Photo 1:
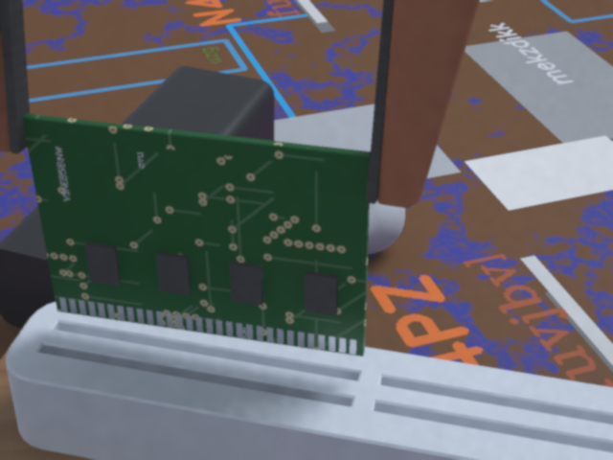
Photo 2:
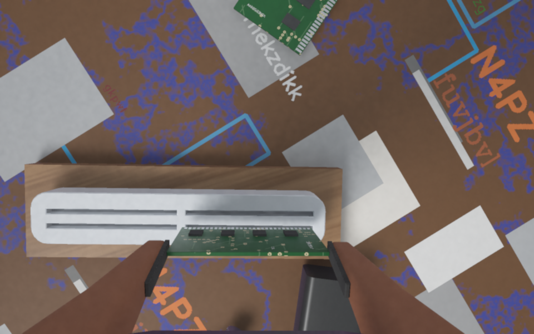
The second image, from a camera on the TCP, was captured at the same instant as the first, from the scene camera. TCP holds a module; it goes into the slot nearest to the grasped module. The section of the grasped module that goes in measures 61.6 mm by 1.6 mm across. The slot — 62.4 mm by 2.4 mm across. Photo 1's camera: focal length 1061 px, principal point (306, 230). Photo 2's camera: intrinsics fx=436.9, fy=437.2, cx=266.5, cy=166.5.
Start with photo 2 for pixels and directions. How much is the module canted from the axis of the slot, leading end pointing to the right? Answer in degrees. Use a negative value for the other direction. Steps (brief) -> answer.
Leading end at (247, 229)
30 mm back along its center line: (248, 244)
If it were straight, that would be at (246, 244)
The difference has a component of 1.8 px to the right
At about 2.44 px/mm, that's 1.8 / 2.44 = 0.7 mm
Its tail end leans asin(0.7 / 30) = 1° that way, so its leading end points to the left
Answer: -1

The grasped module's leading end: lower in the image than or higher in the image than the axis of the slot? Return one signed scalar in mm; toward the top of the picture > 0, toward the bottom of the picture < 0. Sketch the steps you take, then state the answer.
Leading end at (247, 229), slot at (249, 227)
Gap along the axis ≈ 5.3 mm
Pushed straight in, it lands at (247, 226)
Its miss has a component of 1.0 px toward the top of the picture
Scale that way ≈ 2.02 px/mm
Offset = 1.0 / 2.02 = 0.5 mm
Answer: 0.5

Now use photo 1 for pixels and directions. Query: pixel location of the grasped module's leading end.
(207, 331)

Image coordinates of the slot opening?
(203, 349)

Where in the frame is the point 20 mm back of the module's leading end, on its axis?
(200, 248)

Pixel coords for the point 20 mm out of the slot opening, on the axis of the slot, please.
(199, 268)

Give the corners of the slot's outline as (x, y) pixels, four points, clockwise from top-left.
(59, 320), (358, 371), (356, 379), (54, 328)

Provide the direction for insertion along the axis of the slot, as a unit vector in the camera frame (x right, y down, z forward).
[-0.02, 0.82, 0.58]

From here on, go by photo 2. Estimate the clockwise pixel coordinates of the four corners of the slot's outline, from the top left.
(186, 224), (312, 226), (312, 230), (186, 229)

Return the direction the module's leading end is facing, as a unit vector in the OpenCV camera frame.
[-0.06, -0.07, 1.00]

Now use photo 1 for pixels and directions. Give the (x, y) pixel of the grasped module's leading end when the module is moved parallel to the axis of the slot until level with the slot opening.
(208, 351)
